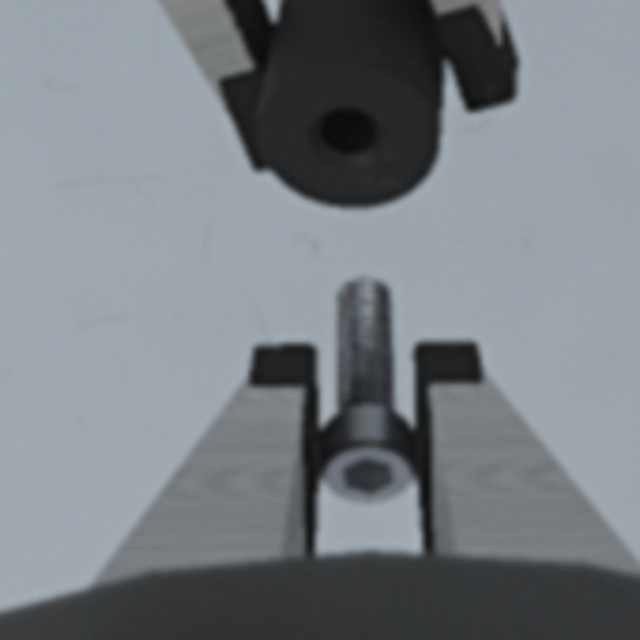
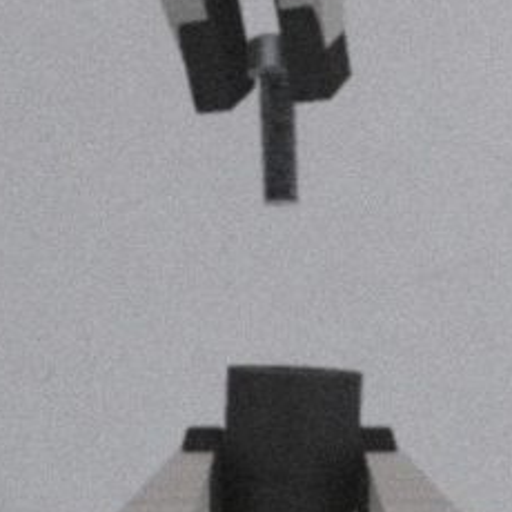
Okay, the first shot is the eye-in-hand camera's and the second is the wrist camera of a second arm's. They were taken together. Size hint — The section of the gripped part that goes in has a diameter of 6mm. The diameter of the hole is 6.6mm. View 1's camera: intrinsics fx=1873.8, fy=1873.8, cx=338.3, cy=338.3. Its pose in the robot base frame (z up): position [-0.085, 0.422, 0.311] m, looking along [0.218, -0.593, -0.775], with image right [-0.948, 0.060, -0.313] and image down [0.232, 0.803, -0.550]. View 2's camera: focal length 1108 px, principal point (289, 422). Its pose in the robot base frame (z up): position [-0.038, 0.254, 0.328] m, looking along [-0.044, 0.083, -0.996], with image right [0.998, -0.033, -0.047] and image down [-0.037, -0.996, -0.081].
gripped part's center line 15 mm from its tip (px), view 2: (277, 106)
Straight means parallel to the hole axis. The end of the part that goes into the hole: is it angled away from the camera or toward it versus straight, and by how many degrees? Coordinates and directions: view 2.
Toward the camera, 2°
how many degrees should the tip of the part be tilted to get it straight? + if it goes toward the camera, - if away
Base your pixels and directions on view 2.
-2°
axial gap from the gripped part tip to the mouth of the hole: 25.2 mm
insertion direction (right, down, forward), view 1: [0.09, -0.70, 0.71]
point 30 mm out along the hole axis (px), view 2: (304, 173)
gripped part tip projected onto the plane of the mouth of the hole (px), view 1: (381, 143)
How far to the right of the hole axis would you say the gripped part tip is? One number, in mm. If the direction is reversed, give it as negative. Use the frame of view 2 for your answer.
-3.4
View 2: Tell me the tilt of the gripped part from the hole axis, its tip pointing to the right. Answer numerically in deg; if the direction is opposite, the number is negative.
+5
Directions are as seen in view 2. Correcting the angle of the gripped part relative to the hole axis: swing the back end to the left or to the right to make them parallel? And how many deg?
5° right
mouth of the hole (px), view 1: (348, 139)
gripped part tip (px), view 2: (281, 205)
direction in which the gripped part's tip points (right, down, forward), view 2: [0.03, 1.00, 0.08]
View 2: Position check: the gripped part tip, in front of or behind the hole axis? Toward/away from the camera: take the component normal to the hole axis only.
behind
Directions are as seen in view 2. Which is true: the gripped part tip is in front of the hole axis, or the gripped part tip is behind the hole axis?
behind
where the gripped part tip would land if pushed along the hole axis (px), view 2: (273, 368)
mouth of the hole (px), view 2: (295, 369)
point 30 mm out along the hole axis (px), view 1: (324, 322)
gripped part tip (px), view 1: (364, 295)
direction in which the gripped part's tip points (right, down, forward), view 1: [0.00, -0.71, 0.71]
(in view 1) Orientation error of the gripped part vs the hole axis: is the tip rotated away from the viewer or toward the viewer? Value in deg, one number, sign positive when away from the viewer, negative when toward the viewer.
0
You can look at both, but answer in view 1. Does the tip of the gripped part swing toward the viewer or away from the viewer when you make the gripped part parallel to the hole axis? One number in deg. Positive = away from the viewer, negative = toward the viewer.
0
